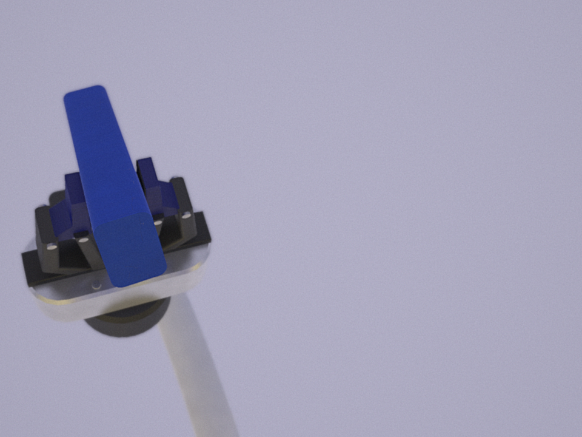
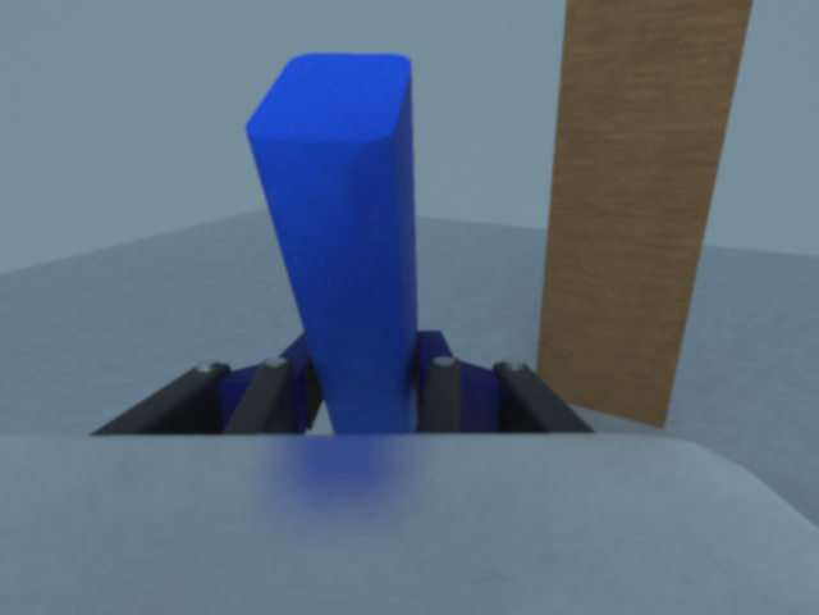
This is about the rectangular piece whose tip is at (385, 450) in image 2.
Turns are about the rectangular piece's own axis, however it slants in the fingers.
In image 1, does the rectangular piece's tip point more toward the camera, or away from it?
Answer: Toward
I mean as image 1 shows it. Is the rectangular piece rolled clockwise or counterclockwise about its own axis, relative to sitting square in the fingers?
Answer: Counterclockwise
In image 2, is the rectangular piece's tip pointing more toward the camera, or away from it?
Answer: Away
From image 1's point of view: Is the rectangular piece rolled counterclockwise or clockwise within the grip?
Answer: Counterclockwise
